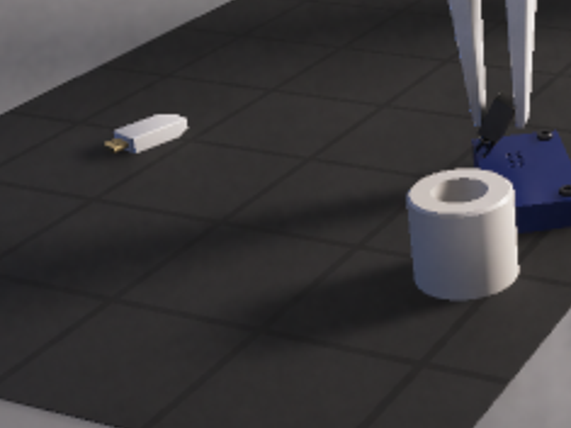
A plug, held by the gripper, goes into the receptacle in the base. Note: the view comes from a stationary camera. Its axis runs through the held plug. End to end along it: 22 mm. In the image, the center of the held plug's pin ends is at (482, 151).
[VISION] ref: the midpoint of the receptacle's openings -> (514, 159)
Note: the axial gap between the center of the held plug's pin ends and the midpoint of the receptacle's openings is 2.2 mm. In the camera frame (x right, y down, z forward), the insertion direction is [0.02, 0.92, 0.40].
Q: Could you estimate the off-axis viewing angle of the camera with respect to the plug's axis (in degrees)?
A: 72

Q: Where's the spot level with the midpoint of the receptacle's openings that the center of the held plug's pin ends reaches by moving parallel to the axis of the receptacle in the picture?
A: (482, 157)

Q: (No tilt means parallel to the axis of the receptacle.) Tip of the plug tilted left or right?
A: Left

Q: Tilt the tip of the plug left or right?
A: Right

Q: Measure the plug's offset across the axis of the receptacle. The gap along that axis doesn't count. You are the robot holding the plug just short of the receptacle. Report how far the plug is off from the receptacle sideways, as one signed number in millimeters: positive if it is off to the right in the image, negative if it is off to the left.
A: -11.7 mm

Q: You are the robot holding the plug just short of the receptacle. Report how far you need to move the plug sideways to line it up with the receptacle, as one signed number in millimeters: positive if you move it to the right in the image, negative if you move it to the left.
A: +11.7 mm

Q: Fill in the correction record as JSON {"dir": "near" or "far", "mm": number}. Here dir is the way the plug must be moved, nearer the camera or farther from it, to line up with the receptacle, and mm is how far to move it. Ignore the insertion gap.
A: {"dir": "near", "mm": 3.7}

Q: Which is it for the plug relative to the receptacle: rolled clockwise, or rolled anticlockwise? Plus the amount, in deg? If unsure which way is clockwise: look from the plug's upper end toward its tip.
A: Hard to tell from this view: probably between 49° clockwise and 14° clockwise. A closer look or another angle would help.

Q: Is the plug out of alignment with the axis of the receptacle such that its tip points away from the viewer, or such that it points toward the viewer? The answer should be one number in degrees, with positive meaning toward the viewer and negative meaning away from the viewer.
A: +4

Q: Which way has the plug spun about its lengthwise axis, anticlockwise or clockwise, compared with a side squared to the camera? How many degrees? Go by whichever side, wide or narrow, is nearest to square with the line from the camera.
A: Can't tell exactly from this view: somewhere between 21° clockwise and 15° anticlockwise. I'd look again from closer, or from another side.
